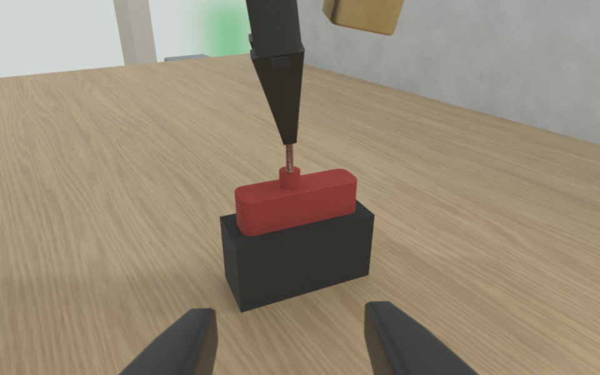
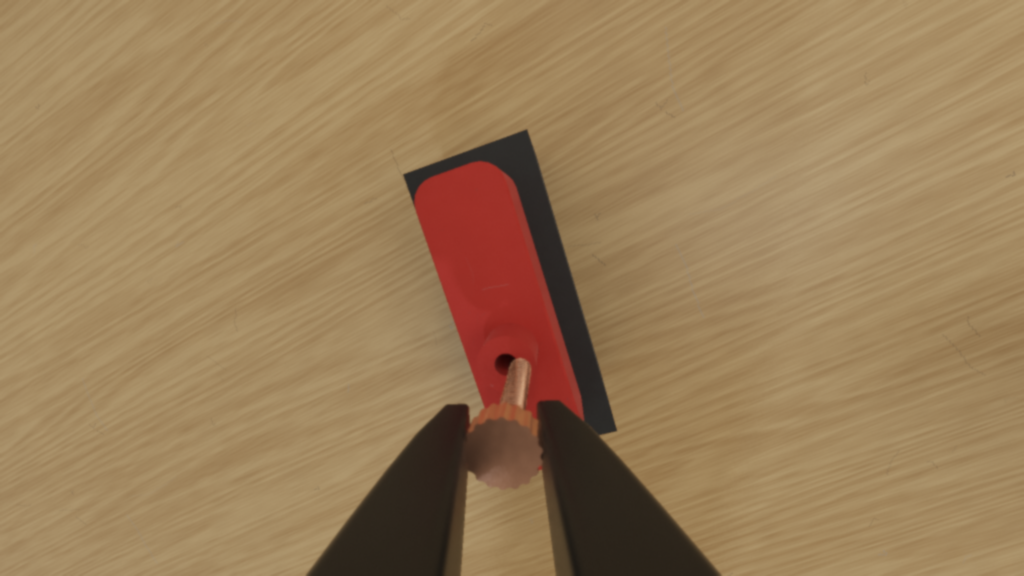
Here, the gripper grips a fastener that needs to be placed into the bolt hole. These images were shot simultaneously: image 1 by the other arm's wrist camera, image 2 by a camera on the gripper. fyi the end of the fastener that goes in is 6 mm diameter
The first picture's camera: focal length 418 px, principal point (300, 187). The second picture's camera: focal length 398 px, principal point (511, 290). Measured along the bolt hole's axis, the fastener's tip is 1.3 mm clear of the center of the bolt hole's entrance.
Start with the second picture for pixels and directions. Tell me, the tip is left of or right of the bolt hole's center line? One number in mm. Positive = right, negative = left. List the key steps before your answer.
Tip at (520, 368), bolt hole at (506, 364)
Gap along the axis ≈ 1.3 mm
Pushed straight in, it lands at (521, 366)
Its miss has a component of 14.7 px right
Scale that way ≈ 3.62 px/mm
Offset = 14.7 / 3.62 = 4.1 mm
Final answer: +4.1

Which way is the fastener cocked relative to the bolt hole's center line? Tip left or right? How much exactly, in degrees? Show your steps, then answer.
Tip at (520, 368)
30 mm back along its center line: (508, 426)
If it were straight, that would be at (507, 425)
The difference has a component of 1.5 px right
At about 5.03 px/mm, that's 1.5 / 5.03 = 0.3 mm
Its tail end leans asin(0.3 / 30) = 1° that way, so its tip points left
Final answer: Left, 1 deg
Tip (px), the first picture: (289, 170)
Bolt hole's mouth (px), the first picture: (289, 170)
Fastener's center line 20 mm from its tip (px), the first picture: (289, 146)
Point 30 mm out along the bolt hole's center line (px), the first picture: (289, 133)
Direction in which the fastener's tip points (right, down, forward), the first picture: [0.01, 0.89, 0.46]
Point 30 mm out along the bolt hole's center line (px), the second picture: (487, 419)
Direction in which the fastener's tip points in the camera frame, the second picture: [0.10, -0.20, 0.97]
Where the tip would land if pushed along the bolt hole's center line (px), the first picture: (289, 172)

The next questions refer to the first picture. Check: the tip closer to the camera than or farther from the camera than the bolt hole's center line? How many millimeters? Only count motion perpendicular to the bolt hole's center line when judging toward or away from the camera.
Closer, 4.1 mm

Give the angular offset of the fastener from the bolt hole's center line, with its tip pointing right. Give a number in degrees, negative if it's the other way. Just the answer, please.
+1
